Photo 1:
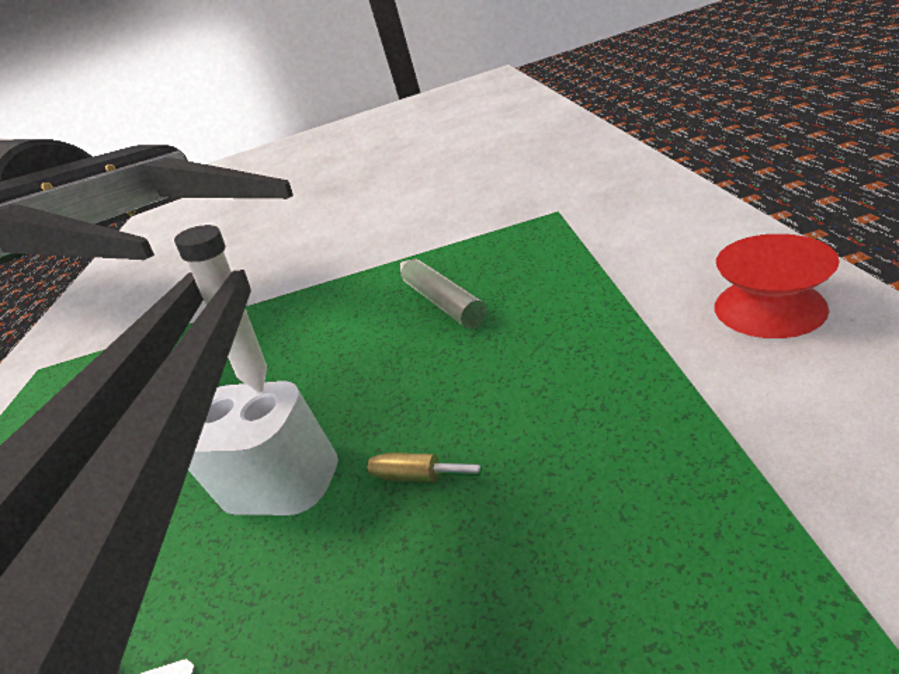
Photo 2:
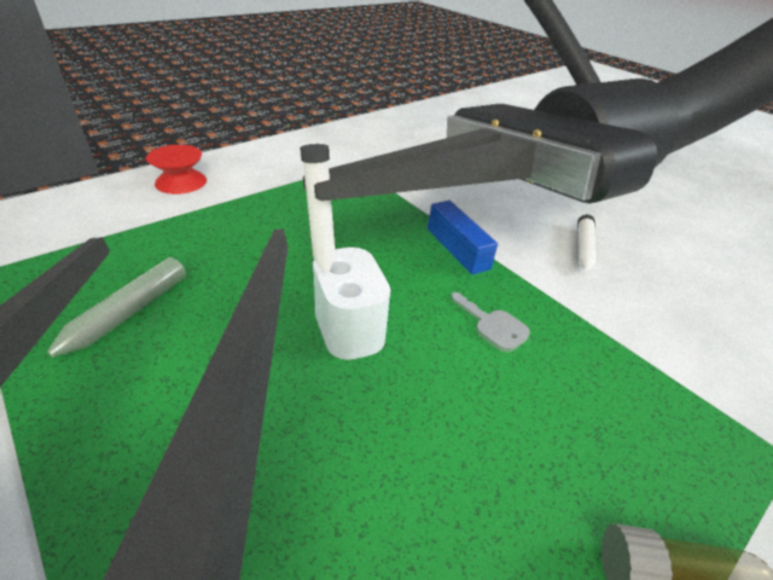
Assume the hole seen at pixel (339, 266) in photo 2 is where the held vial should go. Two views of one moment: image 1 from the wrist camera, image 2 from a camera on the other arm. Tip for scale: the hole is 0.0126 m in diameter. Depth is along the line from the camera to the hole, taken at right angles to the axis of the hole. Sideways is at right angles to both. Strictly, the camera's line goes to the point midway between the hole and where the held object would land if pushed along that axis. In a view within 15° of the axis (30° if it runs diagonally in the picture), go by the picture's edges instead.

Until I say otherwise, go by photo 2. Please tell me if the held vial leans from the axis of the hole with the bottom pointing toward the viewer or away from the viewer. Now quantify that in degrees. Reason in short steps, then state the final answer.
If it were straight, the held vial would be seen about 51° from end-on
It's seen about 61° from end-on
Its tail end leans 61 - 51 = 10° away from the viewer, so its bottom points toward the viewer
=> toward, 10°
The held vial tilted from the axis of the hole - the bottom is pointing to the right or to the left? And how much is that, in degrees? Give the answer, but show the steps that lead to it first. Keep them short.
Bottom at [325, 273]
50 mm back along its center line: [317, 181]
If it were straight, that would be at [324, 189]
The difference has a component of 6.9 px to the left
At about 2.15 px/mm, that's 6.9 / 2.15 = 3.2 mm
Its tail end leans asin(3.2 / 50) = 4° that way, so its bottom points to the right
=> right, 4°
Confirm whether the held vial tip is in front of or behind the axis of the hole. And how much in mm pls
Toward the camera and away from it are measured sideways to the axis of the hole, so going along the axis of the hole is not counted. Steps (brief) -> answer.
Photo 2: bottom at [325, 273], hole at [339, 266]
Photo 1: bottom at [259, 389], hole at [258, 406]
Let g be the gap along the axis, d the offset away from photo 2's camera, and s the offset to the right in photo 2
s ≈ -7.3 mm
In photo 2 it looks -3.7 mm out along the axis: 0.78 g + 0.62 d + 0.01 s = -3.7
In photo 1 it looks 5.3 mm out along the axis: 0.84 g - 0.49 d - 0.25 s = 5.3
Solving: g = 0.4 mm, d = -6.4 mm
=> in front, 6.4 mm
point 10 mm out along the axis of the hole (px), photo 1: [245, 387]
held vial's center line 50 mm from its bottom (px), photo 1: [215, 279]
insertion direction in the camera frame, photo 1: [0.26, 0.77, 0.58]
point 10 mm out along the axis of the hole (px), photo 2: [339, 251]
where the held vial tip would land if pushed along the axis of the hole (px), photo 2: [325, 273]
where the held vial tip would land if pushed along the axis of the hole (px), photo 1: [260, 390]
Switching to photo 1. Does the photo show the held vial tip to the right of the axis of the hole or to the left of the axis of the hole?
right
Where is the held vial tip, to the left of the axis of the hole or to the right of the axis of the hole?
right
